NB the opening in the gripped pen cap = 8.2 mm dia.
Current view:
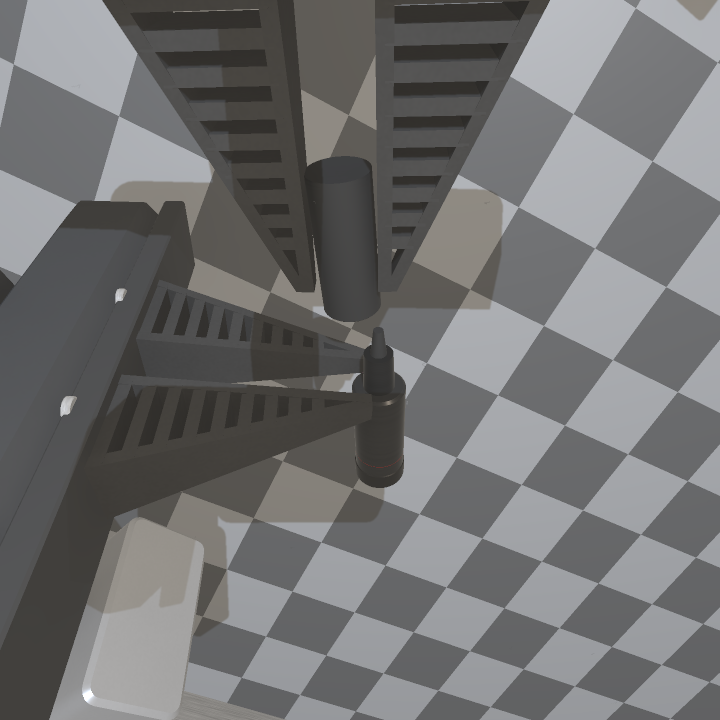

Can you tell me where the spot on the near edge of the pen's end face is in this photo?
(378, 333)

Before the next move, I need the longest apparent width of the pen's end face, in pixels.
10

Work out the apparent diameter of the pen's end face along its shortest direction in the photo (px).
6

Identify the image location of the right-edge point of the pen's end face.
(383, 329)

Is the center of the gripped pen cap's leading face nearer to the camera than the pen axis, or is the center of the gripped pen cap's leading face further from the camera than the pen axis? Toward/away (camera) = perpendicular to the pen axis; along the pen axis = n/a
Further

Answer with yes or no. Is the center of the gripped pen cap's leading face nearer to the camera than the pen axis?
No

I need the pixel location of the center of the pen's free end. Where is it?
(378, 330)

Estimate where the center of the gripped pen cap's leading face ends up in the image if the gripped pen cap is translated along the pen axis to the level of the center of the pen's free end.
(353, 318)

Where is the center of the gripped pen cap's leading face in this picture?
(352, 305)

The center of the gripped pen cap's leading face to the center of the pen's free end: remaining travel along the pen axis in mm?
3.3 mm

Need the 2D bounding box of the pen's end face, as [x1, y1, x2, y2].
[373, 326, 383, 333]

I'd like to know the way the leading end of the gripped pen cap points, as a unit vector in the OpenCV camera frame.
[0.08, 0.75, 0.66]

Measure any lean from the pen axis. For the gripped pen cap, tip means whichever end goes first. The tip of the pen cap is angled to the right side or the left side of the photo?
It is angled to the right side.

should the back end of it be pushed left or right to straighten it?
right
